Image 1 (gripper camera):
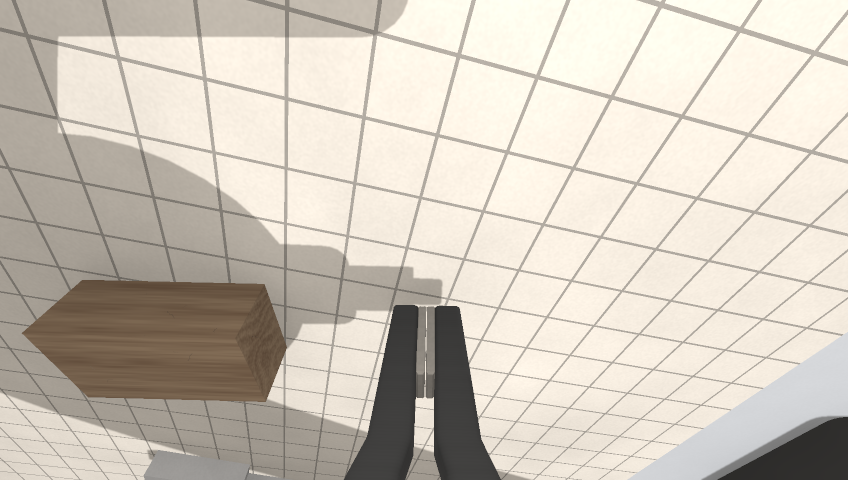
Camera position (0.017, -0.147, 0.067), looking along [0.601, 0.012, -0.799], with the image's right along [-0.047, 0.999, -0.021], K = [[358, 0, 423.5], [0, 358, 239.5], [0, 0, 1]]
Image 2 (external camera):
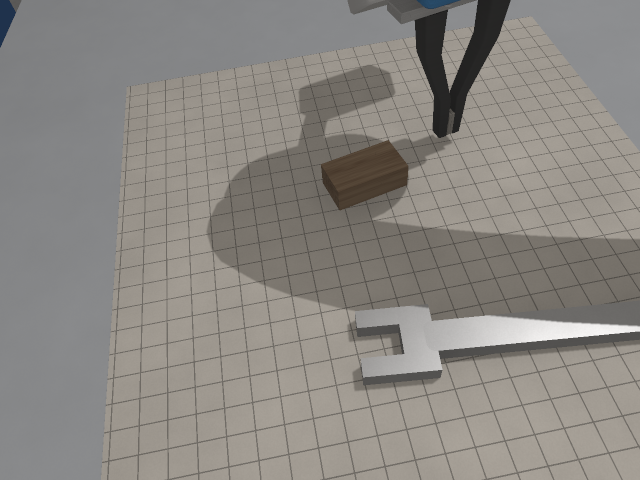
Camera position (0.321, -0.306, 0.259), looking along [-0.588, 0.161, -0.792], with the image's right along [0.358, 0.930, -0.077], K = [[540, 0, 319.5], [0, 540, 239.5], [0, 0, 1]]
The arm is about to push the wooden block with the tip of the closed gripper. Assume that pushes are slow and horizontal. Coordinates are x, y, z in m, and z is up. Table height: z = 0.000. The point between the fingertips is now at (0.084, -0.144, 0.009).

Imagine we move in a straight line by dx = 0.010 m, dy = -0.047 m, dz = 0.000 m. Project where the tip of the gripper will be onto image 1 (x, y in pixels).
(240, 335)

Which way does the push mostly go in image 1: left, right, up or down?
left

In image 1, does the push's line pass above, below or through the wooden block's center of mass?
Through it

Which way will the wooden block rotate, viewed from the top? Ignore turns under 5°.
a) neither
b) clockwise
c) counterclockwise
a
